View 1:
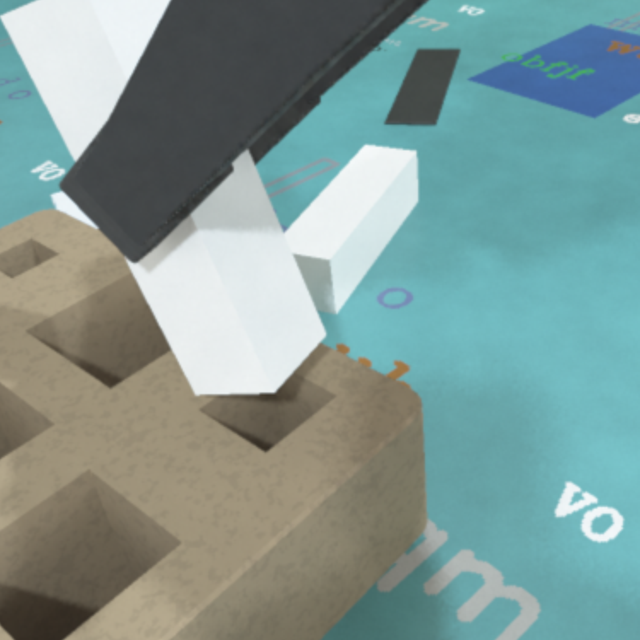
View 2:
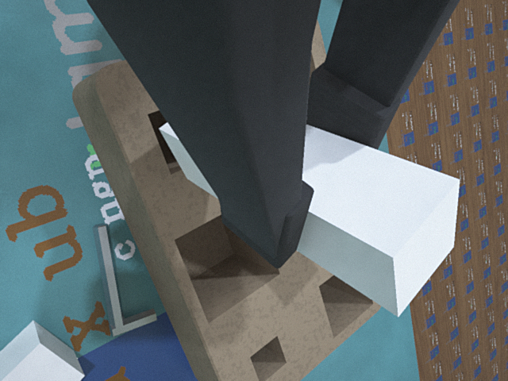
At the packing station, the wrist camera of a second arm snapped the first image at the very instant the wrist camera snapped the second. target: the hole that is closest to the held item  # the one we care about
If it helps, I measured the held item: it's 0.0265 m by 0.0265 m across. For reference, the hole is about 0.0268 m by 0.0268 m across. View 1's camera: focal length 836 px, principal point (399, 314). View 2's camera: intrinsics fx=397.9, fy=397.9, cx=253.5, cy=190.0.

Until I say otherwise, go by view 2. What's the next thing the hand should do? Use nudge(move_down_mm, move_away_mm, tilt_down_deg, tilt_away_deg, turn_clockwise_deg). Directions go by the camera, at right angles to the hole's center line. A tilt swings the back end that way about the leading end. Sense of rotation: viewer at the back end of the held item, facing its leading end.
nudge(-0.8, 0.6, -18, -8, 15)
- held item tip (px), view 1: (262, 364)
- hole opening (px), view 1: (268, 402)
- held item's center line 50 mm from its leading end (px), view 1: (180, 191)
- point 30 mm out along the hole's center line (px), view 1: (251, 314)
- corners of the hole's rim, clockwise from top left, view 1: (198, 409), (270, 358), (337, 395), (265, 452)
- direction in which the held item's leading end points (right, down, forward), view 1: [0.32, 0.85, 0.41]
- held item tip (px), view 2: (198, 135)
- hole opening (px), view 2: (186, 134)
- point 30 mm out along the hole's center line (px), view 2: (221, 132)
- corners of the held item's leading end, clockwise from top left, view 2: (158, 128), (211, 90), (232, 141), (187, 178)
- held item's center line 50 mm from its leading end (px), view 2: (285, 179)
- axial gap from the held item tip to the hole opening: 13 mm
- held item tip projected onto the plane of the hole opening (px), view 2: (185, 136)
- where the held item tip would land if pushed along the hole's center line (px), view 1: (268, 400)
